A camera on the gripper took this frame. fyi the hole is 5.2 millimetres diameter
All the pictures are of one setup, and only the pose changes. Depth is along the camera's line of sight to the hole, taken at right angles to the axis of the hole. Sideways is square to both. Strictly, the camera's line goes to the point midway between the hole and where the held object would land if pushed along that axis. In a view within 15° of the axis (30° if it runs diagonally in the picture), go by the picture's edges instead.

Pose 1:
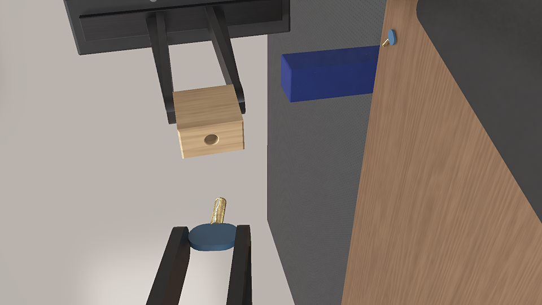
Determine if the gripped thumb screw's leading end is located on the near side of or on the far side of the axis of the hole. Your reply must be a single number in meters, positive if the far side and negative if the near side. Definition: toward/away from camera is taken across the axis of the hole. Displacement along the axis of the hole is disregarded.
0.003
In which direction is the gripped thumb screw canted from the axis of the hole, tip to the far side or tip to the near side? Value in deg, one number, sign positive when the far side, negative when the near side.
18
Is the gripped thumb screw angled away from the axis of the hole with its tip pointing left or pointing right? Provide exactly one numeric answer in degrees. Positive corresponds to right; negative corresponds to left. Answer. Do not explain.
12
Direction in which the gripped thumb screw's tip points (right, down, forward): [0.02, -0.46, 0.89]

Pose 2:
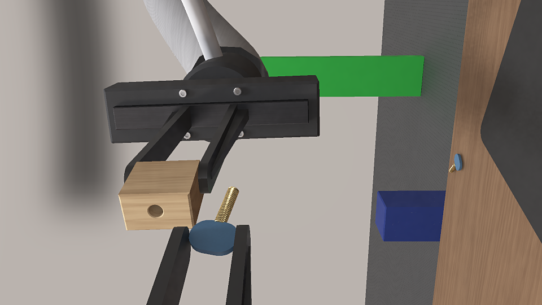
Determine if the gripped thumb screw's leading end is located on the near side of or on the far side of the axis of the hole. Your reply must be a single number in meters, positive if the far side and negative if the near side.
-0.018
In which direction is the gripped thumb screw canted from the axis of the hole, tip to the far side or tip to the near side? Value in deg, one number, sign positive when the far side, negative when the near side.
-22
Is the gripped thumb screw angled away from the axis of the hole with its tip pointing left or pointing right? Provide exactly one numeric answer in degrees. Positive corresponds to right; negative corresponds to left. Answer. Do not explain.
8
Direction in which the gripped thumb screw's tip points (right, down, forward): [0.26, -0.69, 0.67]

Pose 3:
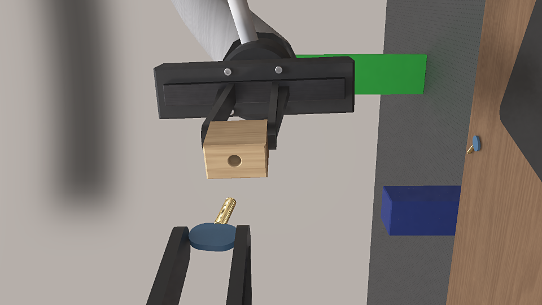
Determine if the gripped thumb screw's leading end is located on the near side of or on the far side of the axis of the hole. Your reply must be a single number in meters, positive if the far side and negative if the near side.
0.000
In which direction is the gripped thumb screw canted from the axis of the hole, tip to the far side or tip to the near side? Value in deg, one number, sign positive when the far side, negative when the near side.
-2
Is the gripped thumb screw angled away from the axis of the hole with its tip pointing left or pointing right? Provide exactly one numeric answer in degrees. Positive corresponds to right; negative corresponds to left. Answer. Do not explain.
10
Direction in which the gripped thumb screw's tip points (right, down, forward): [0.19, -0.46, 0.87]

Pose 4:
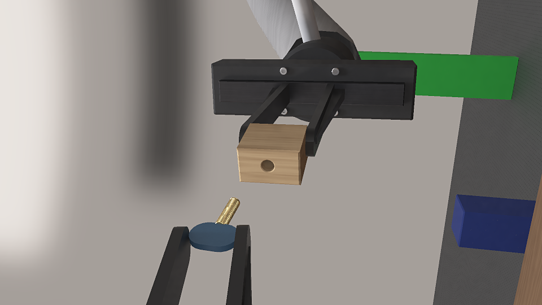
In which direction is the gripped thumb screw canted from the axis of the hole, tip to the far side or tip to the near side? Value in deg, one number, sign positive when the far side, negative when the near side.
-2
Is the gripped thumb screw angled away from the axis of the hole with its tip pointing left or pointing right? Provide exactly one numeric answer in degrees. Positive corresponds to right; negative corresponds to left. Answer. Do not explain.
4
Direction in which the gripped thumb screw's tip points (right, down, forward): [0.26, -0.46, 0.85]

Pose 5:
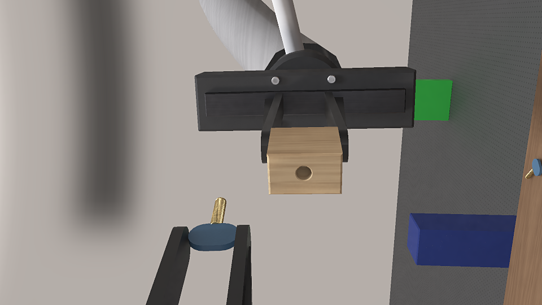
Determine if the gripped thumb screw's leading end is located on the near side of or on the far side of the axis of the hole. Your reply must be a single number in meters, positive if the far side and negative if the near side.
0.015
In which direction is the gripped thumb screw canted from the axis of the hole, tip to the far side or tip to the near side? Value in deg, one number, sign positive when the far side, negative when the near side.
-3
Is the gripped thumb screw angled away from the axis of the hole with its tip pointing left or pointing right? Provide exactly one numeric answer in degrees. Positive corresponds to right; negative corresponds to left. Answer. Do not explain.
-3
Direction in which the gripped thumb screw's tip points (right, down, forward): [0.02, -0.46, 0.89]
